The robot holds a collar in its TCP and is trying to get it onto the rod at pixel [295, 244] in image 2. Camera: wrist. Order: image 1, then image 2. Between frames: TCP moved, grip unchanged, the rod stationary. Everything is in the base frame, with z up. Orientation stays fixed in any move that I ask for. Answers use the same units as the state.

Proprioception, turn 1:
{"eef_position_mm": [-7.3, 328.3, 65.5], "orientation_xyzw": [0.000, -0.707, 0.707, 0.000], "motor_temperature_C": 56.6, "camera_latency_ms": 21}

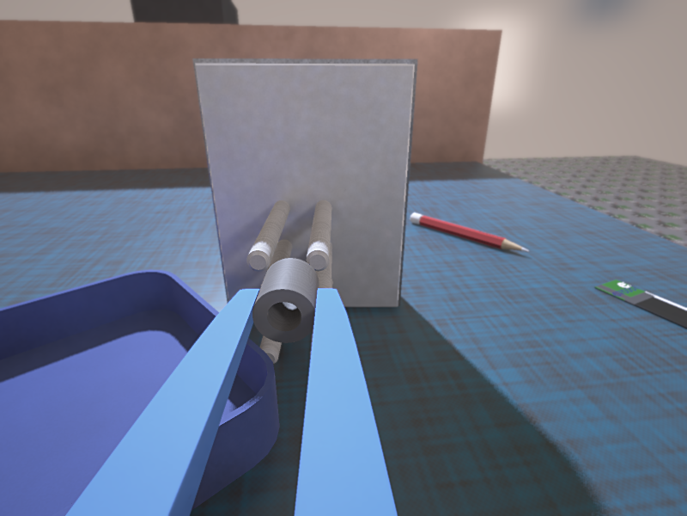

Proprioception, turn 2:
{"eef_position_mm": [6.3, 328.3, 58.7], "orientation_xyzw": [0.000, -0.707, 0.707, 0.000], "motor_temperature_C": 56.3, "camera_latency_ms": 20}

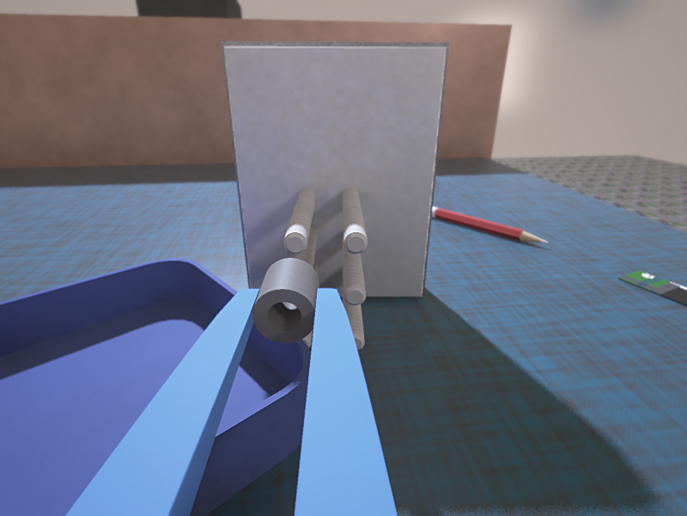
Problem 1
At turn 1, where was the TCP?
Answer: [-7.3, 328.3, 65.5]
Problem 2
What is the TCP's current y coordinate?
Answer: 328.3
